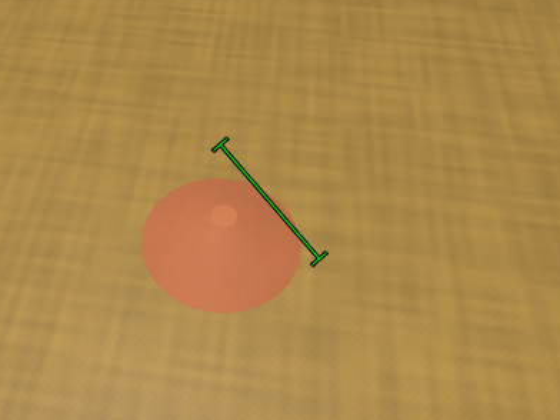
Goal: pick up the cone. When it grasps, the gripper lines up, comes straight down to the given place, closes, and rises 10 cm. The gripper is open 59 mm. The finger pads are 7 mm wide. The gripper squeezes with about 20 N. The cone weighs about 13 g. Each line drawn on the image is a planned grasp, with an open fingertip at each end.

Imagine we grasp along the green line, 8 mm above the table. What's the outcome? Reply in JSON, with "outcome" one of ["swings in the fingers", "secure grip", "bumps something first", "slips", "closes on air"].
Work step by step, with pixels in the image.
Open fingertips: (220, 144) and (319, 258)
Way in: clear.
Between the pads: nothing. They close 1 mm short of it.
Answer: {"outcome": "closes on air"}
